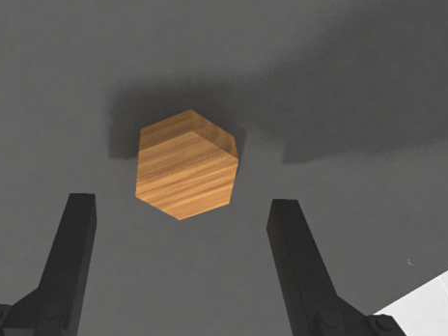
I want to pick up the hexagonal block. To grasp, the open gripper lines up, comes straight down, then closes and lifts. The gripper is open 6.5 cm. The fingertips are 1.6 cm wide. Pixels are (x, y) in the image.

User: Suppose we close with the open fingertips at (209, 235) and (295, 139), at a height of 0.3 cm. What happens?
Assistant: The fingers miss it, and close on air.
